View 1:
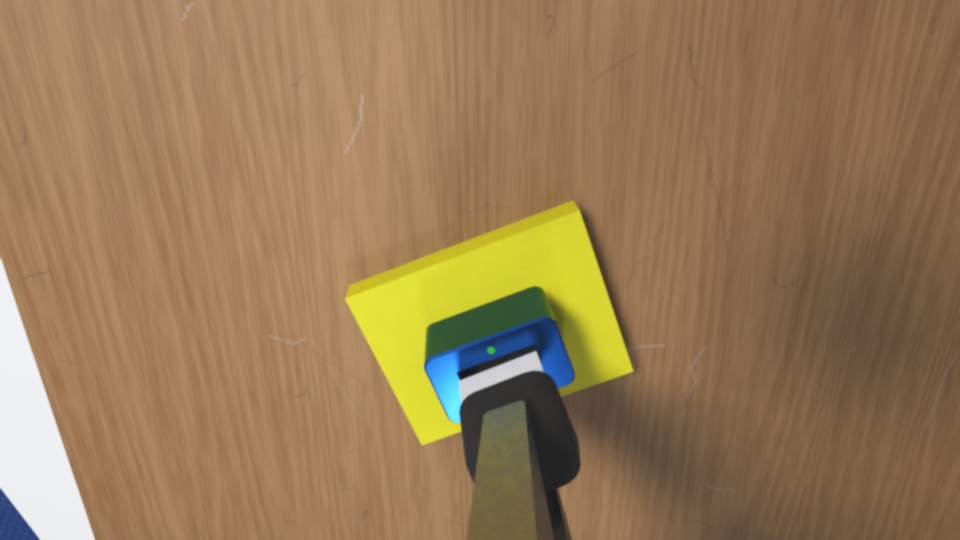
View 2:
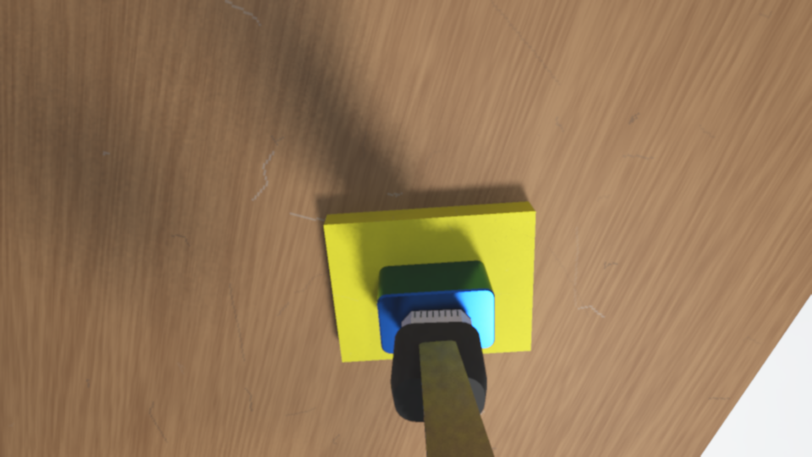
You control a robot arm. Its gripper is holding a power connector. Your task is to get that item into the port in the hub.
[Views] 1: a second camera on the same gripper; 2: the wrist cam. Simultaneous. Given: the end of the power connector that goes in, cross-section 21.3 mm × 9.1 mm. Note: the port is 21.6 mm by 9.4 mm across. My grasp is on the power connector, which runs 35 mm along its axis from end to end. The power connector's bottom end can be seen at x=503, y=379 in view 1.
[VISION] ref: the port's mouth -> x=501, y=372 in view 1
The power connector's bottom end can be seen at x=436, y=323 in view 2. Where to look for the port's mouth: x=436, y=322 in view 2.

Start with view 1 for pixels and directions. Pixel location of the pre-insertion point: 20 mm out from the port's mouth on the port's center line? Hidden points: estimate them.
x=508, y=419

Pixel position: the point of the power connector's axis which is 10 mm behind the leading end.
x=509, y=402

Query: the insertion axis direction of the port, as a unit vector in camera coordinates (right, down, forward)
[-0.05, -0.39, 0.92]

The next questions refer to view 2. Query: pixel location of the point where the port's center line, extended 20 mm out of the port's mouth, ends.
x=441, y=363

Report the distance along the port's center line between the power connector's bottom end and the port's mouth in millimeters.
2 mm

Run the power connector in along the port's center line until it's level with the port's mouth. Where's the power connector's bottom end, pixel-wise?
x=436, y=320

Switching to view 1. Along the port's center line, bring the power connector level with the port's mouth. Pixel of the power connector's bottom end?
x=502, y=375

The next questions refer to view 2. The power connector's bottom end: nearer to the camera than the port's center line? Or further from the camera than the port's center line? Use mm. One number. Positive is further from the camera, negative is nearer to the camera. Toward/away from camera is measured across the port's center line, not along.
-1

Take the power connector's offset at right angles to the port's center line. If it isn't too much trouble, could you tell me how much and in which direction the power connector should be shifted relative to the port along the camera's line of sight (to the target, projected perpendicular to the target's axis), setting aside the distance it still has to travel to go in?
1 mm away from the camera
